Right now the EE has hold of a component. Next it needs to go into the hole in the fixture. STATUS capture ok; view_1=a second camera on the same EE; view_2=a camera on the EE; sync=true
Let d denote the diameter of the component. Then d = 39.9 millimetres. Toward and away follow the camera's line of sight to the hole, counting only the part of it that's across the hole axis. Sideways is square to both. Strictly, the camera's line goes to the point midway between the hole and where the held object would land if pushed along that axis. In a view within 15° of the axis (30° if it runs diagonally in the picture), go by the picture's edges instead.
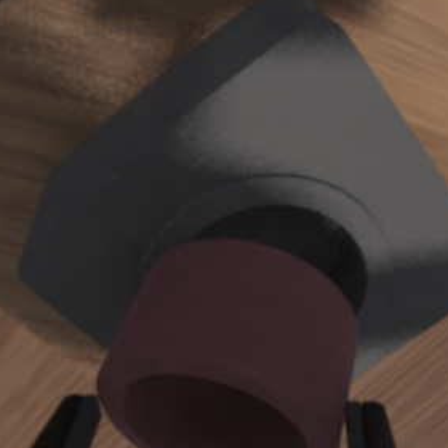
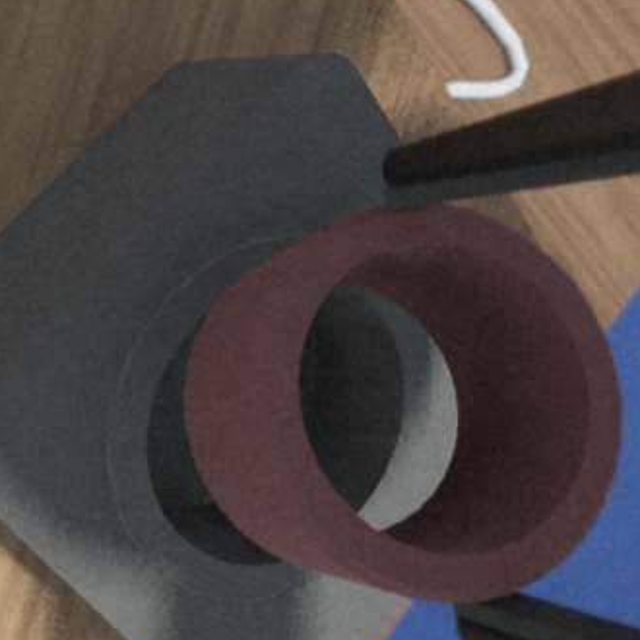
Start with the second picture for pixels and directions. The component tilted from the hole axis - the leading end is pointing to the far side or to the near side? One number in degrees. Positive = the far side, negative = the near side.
21
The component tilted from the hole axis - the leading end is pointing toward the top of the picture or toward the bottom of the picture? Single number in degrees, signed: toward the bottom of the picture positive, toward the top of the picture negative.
13
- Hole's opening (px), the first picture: x=268, y=296
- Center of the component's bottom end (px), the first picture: x=248, y=323
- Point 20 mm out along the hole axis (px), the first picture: x=287, y=365
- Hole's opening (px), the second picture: x=282, y=423
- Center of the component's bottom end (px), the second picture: x=341, y=406
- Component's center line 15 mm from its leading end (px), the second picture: x=402, y=398
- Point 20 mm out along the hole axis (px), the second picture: x=385, y=480
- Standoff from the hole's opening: 9.8 mm
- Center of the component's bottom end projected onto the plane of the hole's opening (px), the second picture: x=293, y=383
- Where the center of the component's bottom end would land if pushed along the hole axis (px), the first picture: x=241, y=291
